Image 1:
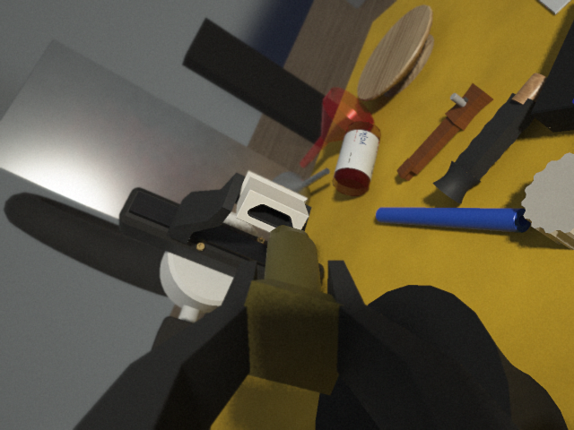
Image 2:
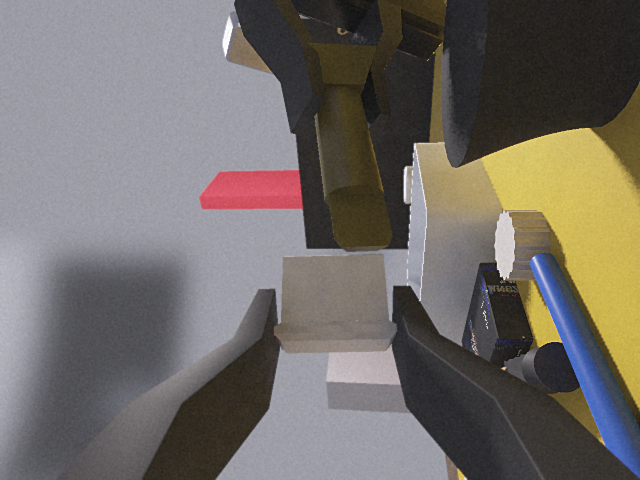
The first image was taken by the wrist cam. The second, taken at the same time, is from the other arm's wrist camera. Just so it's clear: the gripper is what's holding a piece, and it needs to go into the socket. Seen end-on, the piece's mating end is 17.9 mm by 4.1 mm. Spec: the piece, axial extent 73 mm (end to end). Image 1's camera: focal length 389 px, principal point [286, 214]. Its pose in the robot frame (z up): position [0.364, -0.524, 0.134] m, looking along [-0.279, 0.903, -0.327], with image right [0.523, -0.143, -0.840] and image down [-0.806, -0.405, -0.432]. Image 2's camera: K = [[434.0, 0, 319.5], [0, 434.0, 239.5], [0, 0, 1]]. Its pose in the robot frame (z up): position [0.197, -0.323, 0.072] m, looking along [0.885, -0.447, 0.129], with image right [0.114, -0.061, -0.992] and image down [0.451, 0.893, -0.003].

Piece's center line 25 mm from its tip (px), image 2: [351, 179]
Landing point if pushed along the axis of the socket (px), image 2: [364, 263]
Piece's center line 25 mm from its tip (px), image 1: [292, 256]
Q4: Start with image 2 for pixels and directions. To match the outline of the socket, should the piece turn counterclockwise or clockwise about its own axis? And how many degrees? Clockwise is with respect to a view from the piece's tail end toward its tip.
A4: Clockwise, 10 degrees
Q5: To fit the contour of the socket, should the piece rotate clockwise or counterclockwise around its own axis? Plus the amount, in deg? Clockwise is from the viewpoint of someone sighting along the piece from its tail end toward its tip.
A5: Clockwise, 10 degrees
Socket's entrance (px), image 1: [272, 217]
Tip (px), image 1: [292, 231]
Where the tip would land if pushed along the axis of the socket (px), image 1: [291, 226]
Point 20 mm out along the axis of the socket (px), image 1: [275, 237]
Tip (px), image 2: [363, 248]
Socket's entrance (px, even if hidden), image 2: [333, 264]
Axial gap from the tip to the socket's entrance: 4.6 mm
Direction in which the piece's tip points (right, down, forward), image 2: [0.11, 0.88, -0.46]
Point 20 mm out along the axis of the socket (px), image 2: [331, 206]
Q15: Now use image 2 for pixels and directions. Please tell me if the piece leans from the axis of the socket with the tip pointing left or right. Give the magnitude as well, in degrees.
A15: Right, 6 degrees
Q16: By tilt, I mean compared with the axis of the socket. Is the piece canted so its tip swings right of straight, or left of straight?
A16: Right
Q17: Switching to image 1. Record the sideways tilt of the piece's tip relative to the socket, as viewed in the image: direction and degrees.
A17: Right, 5°
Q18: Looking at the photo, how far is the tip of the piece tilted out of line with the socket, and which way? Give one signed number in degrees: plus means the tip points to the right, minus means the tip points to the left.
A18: 5°
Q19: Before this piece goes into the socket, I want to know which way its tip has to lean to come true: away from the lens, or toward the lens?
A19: Toward the lens
